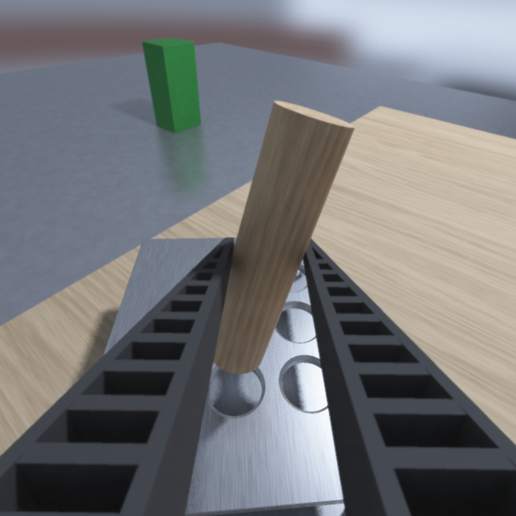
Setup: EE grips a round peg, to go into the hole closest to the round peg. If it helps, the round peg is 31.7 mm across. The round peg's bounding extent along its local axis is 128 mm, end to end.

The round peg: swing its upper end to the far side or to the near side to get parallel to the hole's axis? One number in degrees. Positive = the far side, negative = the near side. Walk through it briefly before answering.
Tip at (235,349)
50 mm back along its center line: (259,277)
If it were straight, that would be at (234,289)
The difference has a component of 13.2 px to the far side
At about 1.61 px/mm, that's 13.2 / 1.61 = 8.2 mm
Its upper end leans asin(8.2 / 50) = 9° that way, so its tip points to the near side
Final answer: -9
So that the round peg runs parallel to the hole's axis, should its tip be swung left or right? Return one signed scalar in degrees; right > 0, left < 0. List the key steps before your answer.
Tip at (235,349)
50 mm back along its center line: (259,277)
If it were straight, that would be at (234,289)
The difference has a component of 26.7 px right
At about 2.14 px/mm, that's 26.7 / 2.14 = 12.5 mm
Its upper end leans asin(12.5 / 50) = 14° that way, so its tip points left
Final answer: 14
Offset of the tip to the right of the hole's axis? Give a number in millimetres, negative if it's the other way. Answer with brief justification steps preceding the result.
Tip at (235,349), hole at (235,386)
Gap along the axis ≈ 33.4 mm
Pushed straight in, it lands at (236,378)
Its miss has a component of 1.4 px right
Scale that way ≈ 1.64 px/mm
Offset = 1.4 / 1.64 = 0.9 mm
Final answer: 0.9
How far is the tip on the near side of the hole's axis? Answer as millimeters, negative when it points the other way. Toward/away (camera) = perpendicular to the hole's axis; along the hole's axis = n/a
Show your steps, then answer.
Tip at (235,349), hole at (235,386)
Gap along the axis ≈ 33.4 mm
Pushed straight in, it lands at (236,378)
Its miss has a component of 7.6 px to the far side
Scale that way ≈ 1.62 px/mm
Offset = 7.6 / 1.62 = 4.7 mm
Final answer: -4.7
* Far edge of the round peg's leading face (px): (233,327)
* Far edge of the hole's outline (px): (234,361)
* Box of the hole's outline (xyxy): [208, 361, 262, 414]
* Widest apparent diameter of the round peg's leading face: 57 px
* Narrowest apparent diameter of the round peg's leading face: 45 px
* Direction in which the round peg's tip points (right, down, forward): [-0.27, 0.85, 0.45]
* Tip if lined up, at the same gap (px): (234,357)
